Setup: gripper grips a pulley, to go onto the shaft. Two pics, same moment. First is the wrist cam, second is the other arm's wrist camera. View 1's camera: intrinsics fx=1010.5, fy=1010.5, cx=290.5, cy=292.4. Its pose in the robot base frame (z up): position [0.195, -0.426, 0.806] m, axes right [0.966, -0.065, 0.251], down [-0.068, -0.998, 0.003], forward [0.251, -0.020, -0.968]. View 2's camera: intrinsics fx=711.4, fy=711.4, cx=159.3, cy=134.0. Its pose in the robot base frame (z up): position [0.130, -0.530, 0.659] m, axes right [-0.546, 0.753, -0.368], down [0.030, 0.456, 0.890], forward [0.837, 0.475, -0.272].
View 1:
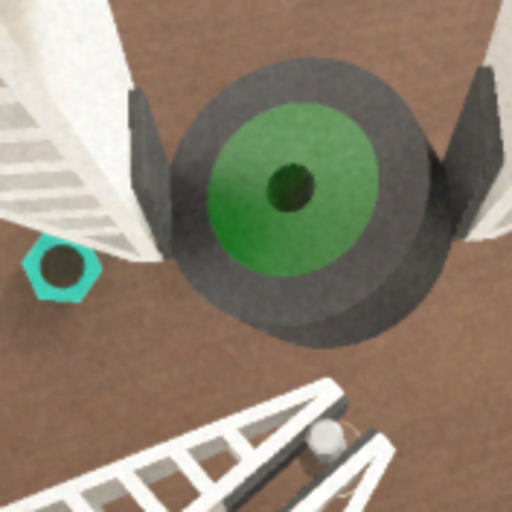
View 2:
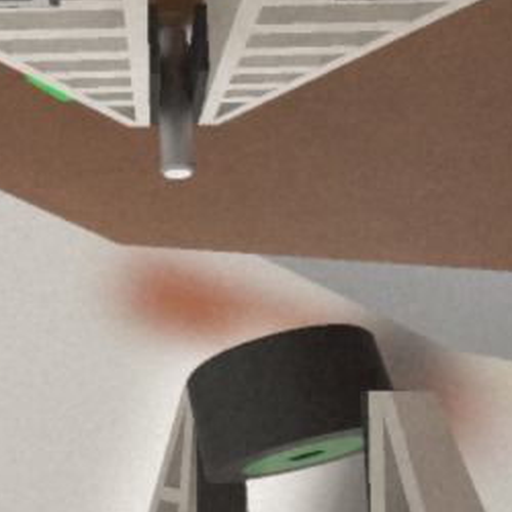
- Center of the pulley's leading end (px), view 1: [330, 225]
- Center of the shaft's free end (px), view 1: [324, 436]
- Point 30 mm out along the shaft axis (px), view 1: [315, 415]
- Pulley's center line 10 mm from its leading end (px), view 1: [310, 206]
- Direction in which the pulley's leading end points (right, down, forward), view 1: [0.34, 0.22, 0.91]
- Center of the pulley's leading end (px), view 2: [278, 359]
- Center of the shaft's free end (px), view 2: [177, 173]
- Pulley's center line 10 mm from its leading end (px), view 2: [292, 408]
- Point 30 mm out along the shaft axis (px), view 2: [184, 329]
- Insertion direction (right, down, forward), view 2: [-0.03, -0.93, 0.38]
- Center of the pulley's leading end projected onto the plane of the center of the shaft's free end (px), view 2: [264, 202]
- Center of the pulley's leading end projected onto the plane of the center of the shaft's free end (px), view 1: [338, 279]

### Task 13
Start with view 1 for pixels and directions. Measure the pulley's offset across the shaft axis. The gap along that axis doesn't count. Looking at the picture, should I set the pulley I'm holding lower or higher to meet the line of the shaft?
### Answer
lower

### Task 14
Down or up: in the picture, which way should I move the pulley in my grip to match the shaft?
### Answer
down

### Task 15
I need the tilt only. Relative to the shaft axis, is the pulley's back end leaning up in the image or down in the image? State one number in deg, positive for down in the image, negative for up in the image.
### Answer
1

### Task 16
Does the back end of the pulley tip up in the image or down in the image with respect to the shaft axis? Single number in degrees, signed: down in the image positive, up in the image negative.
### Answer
1

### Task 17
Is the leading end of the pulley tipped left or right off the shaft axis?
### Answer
Right

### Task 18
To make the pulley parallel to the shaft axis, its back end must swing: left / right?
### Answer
Right

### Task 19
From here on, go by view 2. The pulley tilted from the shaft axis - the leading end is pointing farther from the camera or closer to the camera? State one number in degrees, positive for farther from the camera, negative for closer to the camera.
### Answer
11
